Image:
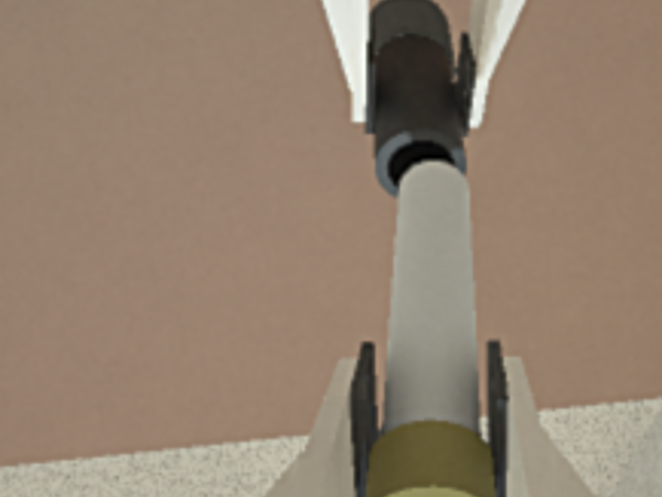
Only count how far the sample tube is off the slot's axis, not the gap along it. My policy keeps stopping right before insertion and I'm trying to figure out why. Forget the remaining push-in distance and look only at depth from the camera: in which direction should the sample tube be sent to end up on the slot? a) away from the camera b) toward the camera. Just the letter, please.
a

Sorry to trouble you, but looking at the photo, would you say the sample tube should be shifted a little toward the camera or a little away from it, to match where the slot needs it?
away

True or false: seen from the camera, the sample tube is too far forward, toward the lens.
True

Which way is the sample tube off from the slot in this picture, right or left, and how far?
Right, 2.5 mm

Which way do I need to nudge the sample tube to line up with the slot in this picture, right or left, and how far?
Left, 2.5 mm

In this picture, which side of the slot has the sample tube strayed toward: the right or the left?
It has strayed toward the right.

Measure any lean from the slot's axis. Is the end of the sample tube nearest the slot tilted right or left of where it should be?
right

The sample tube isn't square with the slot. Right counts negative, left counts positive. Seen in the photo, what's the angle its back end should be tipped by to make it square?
-4°

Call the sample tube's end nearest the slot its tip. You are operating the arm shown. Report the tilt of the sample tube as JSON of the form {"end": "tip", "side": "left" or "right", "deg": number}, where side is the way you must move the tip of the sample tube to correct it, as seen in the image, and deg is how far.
{"end": "tip", "side": "left", "deg": 4}

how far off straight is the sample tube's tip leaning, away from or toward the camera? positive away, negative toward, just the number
+9°

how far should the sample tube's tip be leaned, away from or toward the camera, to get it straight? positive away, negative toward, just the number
-9°

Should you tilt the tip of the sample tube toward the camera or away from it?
toward
